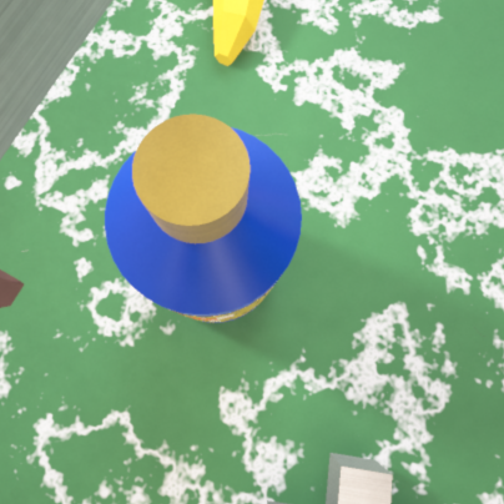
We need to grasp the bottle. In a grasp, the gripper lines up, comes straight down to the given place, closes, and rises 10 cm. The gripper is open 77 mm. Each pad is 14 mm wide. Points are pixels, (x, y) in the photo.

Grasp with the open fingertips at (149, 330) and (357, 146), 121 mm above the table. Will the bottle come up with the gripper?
No.
